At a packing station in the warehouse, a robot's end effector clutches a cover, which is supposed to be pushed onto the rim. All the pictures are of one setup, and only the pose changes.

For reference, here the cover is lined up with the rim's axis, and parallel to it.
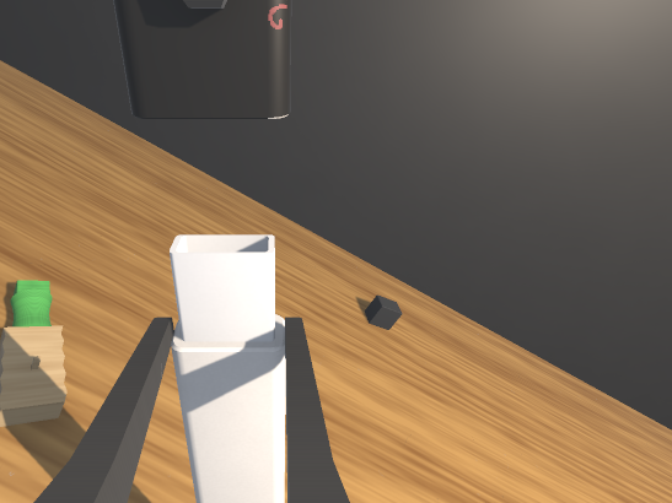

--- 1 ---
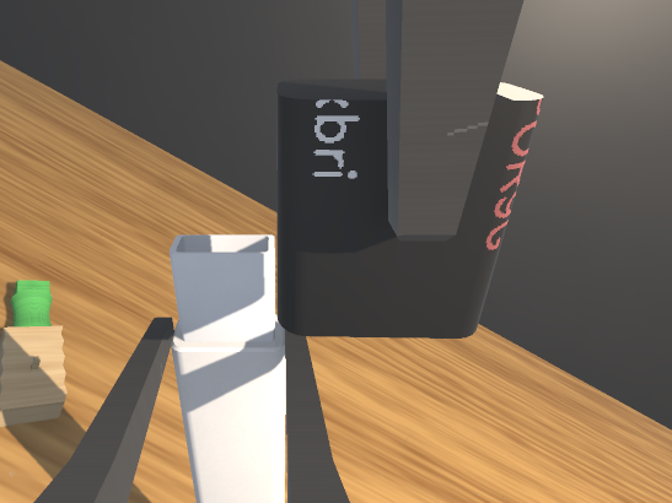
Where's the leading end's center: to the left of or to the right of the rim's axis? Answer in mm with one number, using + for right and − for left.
22.6

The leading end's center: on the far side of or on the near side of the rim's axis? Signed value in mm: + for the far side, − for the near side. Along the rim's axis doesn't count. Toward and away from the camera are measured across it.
-23.2

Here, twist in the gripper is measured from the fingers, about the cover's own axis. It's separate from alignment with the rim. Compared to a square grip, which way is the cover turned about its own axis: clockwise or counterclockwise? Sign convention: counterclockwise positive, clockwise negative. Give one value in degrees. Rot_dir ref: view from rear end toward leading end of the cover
0

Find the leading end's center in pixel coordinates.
(371, 305)

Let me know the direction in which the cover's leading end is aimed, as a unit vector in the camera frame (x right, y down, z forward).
[0.00, 0.90, 0.44]

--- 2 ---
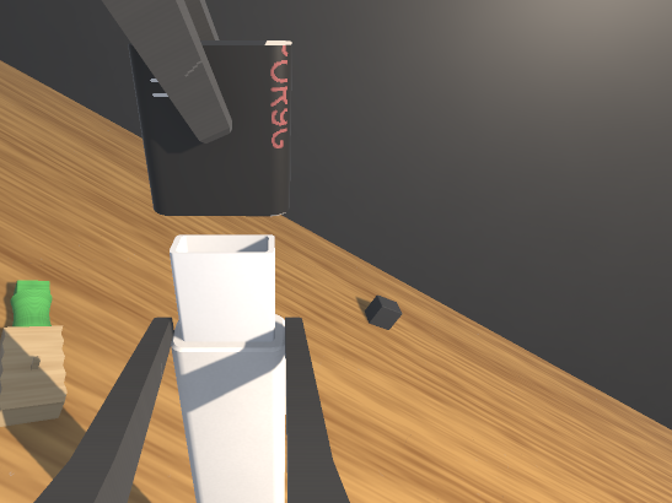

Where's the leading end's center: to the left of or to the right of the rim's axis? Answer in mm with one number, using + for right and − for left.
0.6

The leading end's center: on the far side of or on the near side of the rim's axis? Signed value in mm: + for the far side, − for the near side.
2.3

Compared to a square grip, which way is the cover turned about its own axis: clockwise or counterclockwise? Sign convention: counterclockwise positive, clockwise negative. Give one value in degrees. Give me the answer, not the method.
0

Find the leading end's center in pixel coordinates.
(223, 202)

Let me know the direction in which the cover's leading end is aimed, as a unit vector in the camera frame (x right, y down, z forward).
[0.00, 0.90, 0.44]

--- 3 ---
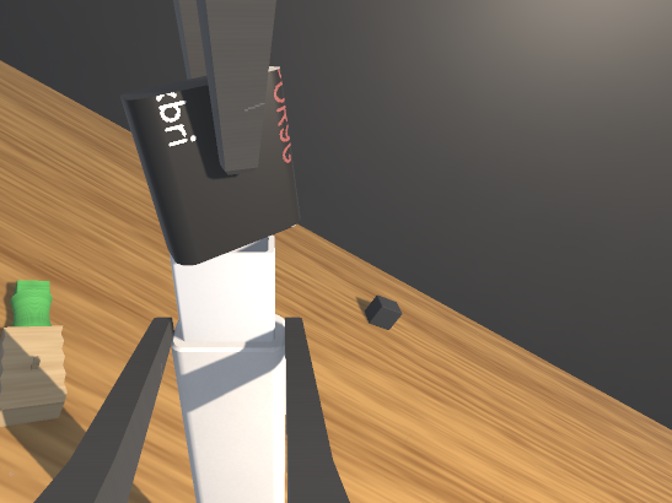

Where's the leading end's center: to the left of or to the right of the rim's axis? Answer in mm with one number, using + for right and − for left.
2.3

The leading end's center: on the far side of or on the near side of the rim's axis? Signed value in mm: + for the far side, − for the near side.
-0.5

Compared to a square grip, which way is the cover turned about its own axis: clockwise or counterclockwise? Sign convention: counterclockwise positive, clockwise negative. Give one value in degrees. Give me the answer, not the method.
7

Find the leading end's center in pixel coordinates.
(235, 232)

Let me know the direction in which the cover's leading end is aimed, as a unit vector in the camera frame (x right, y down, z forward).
[0.14, 0.89, 0.43]

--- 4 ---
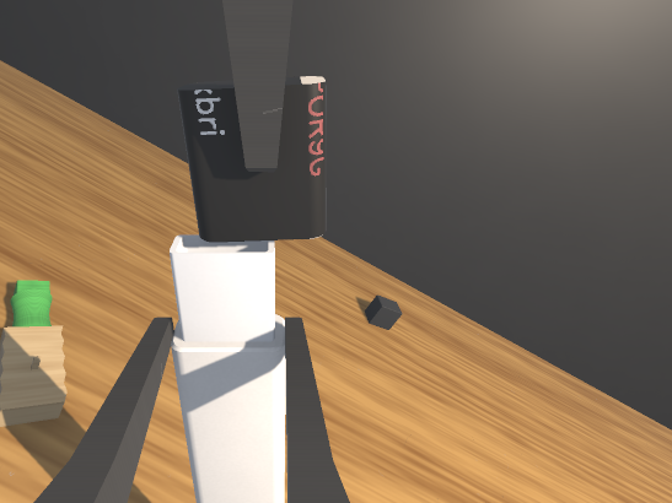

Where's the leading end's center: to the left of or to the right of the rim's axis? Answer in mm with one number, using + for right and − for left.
7.8

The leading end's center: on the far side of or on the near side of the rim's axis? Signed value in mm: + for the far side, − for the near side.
3.6

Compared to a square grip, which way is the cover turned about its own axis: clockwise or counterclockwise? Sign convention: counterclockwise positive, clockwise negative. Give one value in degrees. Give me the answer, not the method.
0

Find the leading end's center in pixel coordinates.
(263, 227)

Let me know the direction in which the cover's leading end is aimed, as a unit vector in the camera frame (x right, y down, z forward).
[0.05, 0.91, 0.40]

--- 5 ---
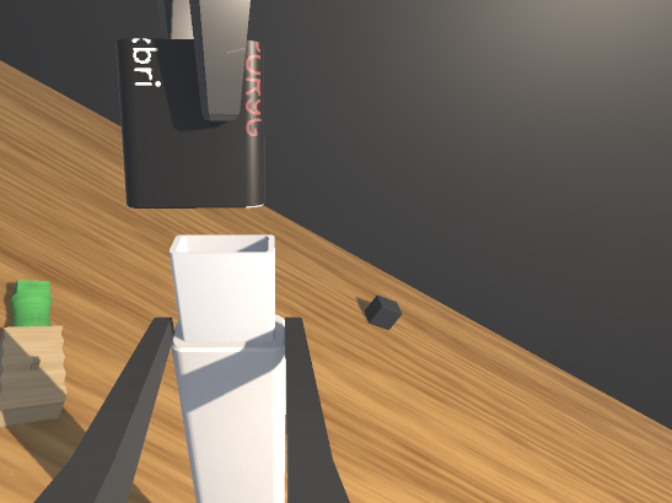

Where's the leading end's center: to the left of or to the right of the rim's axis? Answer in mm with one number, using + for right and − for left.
-3.9

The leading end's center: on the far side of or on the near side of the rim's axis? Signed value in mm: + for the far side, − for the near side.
3.1

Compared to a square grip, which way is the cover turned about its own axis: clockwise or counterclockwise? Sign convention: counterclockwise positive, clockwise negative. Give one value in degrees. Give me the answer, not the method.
-24

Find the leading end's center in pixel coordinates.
(198, 203)

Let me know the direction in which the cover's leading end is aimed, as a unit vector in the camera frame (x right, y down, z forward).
[0.00, 0.98, 0.17]

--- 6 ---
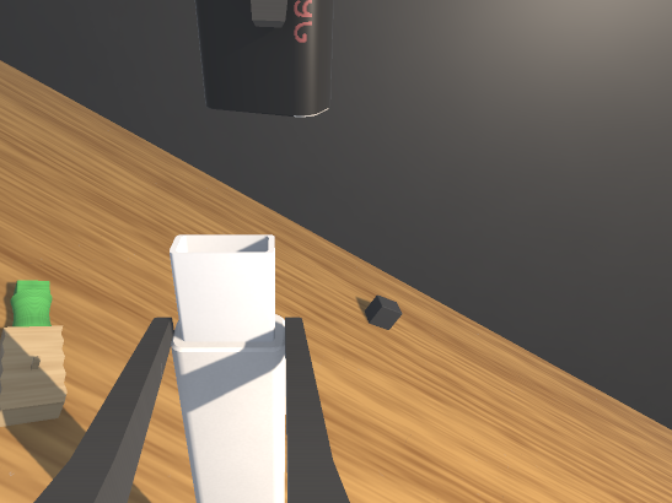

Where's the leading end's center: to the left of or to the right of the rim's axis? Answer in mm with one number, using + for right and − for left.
9.2

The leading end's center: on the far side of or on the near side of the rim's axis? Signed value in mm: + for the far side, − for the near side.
14.0

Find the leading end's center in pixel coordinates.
(266, 107)

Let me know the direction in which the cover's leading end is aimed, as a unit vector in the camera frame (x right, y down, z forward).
[0.03, 0.90, 0.43]

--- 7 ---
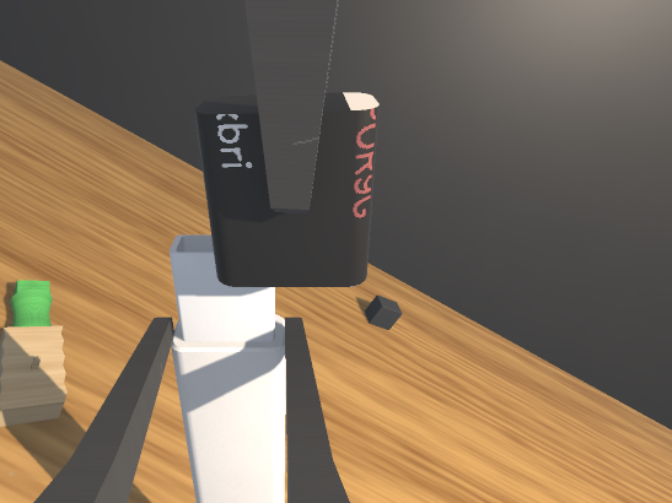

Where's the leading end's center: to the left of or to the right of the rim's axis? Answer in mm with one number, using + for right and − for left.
11.9

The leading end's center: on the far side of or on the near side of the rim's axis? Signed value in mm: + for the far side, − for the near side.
-9.2

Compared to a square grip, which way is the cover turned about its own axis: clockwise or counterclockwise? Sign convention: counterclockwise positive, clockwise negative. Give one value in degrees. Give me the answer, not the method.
5

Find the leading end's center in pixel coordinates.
(291, 266)

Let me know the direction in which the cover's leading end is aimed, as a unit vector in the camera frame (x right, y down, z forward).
[0.04, 0.89, 0.45]
